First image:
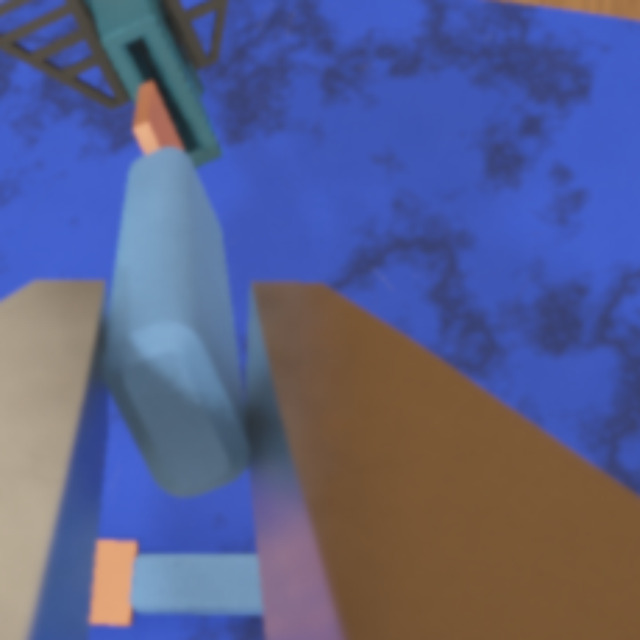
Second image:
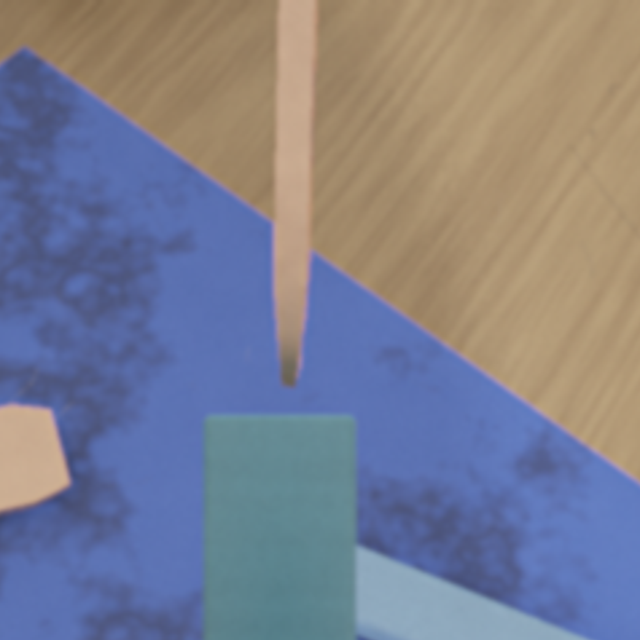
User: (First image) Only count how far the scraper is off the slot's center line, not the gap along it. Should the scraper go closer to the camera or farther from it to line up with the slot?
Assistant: Closer

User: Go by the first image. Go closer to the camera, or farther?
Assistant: Closer.

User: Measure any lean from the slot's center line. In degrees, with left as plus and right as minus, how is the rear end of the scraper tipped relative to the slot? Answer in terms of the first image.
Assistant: +4°

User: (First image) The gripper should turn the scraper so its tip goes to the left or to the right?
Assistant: So the tip goes to the left.

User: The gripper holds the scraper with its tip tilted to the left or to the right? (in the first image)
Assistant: The tip is tilted to the right.

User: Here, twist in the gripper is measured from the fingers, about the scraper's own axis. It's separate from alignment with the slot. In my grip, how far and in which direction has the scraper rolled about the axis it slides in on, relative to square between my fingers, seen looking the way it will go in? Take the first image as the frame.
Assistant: 24° counterclockwise

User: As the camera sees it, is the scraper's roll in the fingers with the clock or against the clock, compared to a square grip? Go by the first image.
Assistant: against the clock

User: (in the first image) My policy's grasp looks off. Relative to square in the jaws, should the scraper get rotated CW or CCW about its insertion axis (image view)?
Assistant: CW

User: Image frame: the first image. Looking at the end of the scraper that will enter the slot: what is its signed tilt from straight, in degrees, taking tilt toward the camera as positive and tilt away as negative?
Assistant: -18°

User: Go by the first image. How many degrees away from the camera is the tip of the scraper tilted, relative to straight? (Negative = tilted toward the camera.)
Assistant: 18°
